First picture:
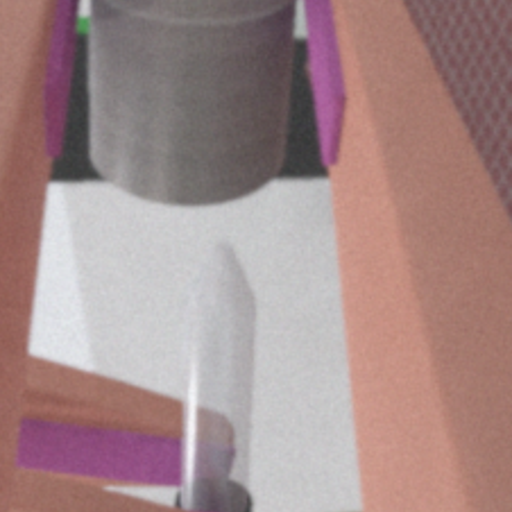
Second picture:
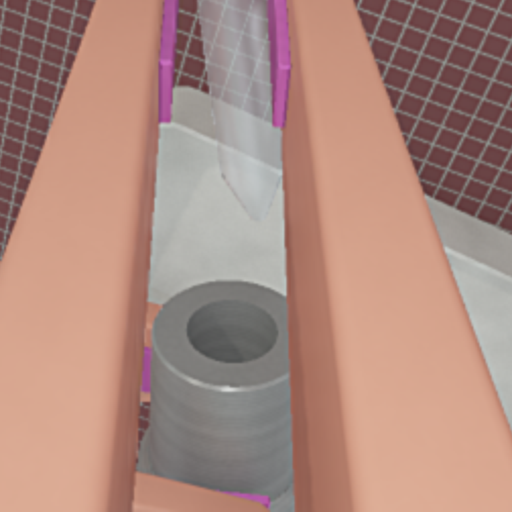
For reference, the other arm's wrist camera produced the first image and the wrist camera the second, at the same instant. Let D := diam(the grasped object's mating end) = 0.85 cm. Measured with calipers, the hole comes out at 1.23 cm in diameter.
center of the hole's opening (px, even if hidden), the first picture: (187, 152)
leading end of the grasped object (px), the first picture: (223, 245)
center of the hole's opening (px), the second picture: (232, 330)
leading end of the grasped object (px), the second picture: (258, 216)
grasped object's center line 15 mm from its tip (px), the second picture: (247, 118)
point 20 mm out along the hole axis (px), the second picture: (239, 206)
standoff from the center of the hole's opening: 15.1 mm
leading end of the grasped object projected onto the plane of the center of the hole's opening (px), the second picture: (252, 306)
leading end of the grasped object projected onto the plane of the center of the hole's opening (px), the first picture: (229, 139)

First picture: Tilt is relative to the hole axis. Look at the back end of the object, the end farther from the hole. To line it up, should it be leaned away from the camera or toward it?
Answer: Away

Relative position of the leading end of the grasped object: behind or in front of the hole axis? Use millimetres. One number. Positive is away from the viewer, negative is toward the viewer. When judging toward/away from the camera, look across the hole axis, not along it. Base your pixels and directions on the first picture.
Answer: 3.0

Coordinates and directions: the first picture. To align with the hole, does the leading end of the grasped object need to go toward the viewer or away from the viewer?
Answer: toward

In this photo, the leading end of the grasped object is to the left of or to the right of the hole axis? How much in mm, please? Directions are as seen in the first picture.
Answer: 4.7 mm right

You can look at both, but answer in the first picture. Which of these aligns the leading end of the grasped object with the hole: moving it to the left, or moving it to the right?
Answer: left

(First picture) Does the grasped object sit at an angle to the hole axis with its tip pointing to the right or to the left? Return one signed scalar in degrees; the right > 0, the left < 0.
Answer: -1

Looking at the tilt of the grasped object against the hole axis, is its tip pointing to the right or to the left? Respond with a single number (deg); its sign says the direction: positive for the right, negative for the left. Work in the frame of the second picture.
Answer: 9
